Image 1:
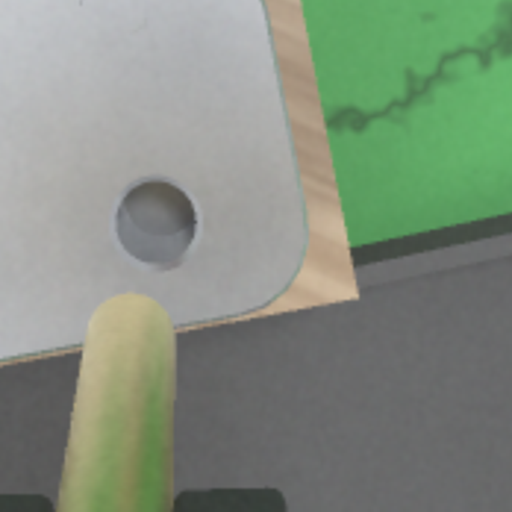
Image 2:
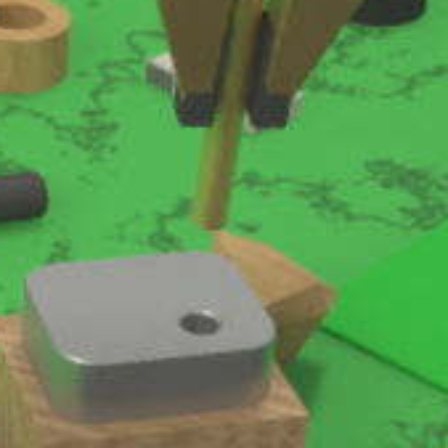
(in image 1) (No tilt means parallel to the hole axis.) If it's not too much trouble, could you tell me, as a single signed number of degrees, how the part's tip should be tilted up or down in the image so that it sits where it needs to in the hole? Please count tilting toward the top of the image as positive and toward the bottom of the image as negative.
-7°
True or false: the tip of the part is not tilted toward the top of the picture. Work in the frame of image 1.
False
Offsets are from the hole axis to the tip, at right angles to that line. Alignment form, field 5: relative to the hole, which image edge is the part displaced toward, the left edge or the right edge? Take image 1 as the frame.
Left edge
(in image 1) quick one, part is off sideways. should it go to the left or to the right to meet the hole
to the right
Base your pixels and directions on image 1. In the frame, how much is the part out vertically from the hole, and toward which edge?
3.4 mm, toward the bottom edge
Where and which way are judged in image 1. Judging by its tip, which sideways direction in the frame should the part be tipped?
Right
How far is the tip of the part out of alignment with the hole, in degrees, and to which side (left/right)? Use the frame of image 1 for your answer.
2 degrees, left
